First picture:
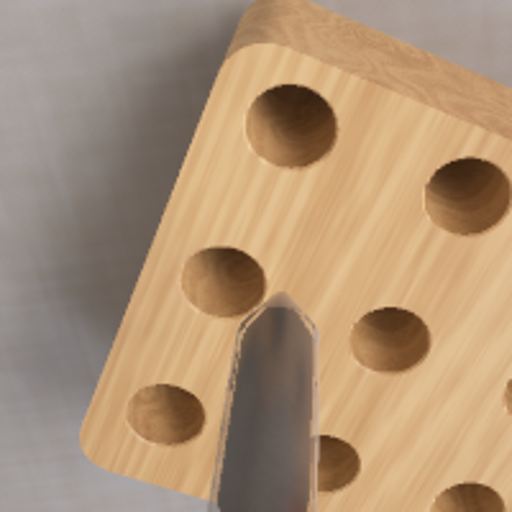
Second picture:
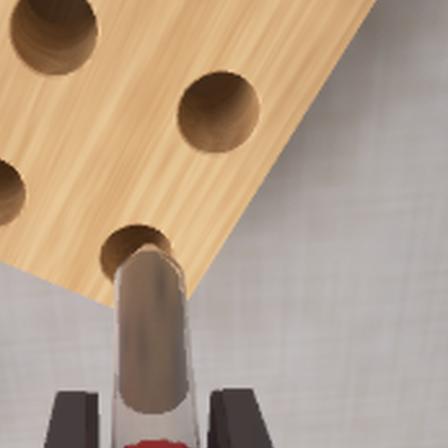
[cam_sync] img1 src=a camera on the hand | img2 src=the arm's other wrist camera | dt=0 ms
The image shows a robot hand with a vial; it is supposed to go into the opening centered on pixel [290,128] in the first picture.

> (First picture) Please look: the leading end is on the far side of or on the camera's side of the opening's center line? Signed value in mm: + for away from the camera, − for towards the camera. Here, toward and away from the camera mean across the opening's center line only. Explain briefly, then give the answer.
The first picture: leading end at [281, 299], opening at [290, 128]
The second picture: leading end at [148, 251], opening at [137, 259]
Let g be the gap along the axis, d the offset away from the first picture's camera, and s the offset to the right in the first picture
s ≈ 2.5 mm
In the first picture it looks 26.9 mm out along the axis: 0.38 g + 0.92 d - 0.02 s = 26.9
In the second picture it looks -1.2 mm out along the axis: 0.48 g - 0.84 d - 0.23 s = -1.2
Solving: g = 29.0 mm, d = 17.3 mm
=> +17.3
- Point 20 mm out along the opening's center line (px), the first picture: [282, 176]
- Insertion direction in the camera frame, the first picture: [-0.03, -0.43, 0.90]
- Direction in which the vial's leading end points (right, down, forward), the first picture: [-0.05, -0.43, 0.90]
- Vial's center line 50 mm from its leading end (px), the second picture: [154, 422]
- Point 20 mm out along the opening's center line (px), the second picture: [140, 307]
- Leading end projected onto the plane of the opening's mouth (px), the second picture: [143, 184]
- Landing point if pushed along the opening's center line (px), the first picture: [292, 214]
